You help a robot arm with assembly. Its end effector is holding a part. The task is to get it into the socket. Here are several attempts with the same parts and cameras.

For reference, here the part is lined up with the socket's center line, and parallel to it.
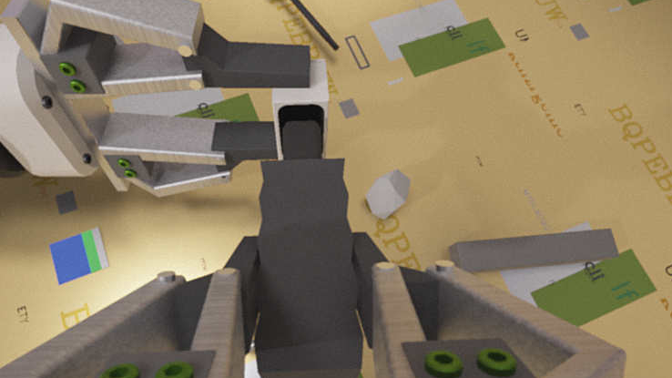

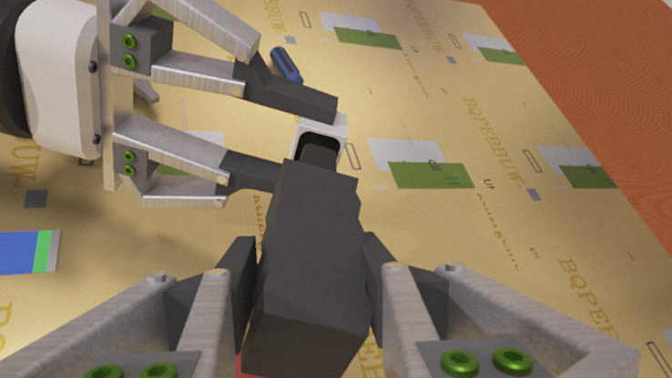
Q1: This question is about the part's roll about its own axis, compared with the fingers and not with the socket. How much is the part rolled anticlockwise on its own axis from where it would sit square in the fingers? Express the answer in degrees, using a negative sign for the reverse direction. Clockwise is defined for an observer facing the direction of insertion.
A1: -18.1
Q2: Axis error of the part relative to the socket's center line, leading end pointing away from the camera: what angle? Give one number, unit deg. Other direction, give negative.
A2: -1.5
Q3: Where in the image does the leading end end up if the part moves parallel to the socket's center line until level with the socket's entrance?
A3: (312, 166)
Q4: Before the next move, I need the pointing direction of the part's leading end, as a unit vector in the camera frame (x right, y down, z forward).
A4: [0.03, -0.62, 0.79]
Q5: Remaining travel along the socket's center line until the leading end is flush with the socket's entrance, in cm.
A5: 0.30 cm

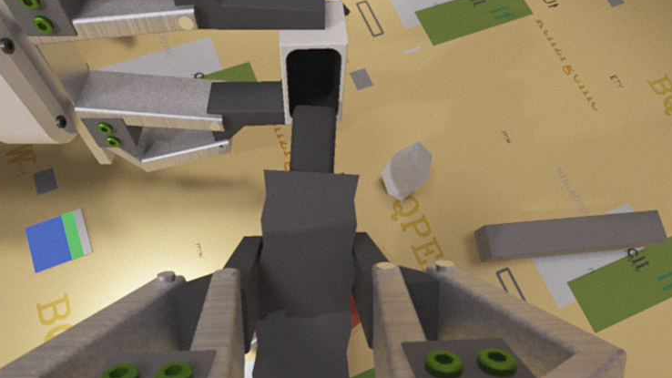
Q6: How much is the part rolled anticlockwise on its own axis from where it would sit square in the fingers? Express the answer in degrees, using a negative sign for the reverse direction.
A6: +0.5
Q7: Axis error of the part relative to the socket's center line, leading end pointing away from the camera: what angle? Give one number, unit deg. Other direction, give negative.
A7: -30.6
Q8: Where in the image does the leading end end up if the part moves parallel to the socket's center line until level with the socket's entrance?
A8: (313, 98)
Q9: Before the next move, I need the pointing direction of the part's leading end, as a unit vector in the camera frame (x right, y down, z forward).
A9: [0.05, -1.00, 0.03]
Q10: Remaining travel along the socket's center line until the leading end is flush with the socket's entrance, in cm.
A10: 0.89 cm

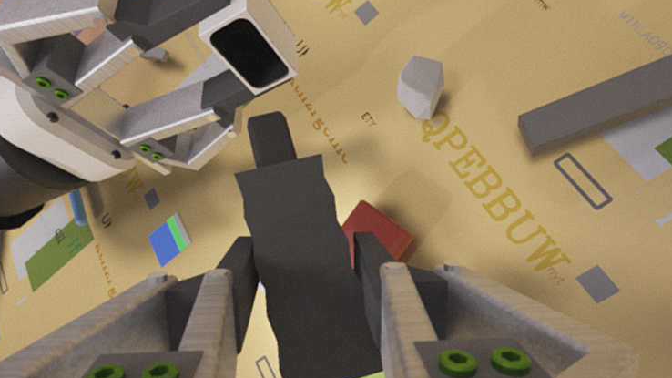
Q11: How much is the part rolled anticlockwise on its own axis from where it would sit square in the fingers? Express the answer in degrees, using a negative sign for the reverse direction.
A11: -1.4
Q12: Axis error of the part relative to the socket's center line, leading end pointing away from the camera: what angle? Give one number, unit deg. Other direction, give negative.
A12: -8.9
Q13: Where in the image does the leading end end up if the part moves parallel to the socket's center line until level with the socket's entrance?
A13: (265, 79)
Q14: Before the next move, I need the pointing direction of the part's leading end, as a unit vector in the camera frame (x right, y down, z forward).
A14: [-0.26, -0.91, 0.31]
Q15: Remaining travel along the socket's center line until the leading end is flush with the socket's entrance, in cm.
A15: 2.75 cm

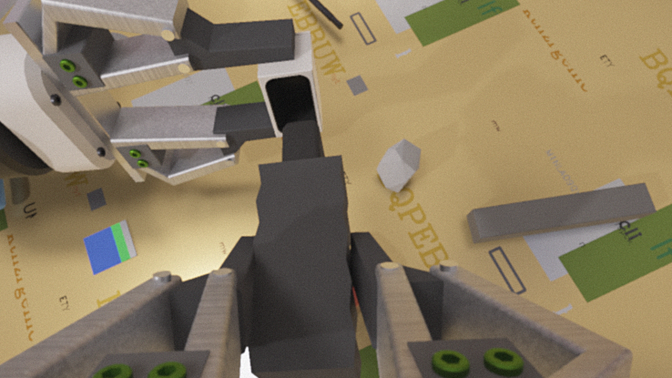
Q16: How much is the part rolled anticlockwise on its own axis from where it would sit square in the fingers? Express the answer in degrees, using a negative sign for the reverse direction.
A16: +8.4
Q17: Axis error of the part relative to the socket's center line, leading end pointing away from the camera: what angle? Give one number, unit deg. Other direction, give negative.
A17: +0.3
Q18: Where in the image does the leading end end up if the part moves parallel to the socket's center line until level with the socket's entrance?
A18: (304, 113)
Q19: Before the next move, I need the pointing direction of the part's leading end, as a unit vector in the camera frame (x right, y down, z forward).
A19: [-0.02, -0.84, 0.54]
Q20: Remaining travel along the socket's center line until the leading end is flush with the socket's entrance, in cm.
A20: 1.69 cm
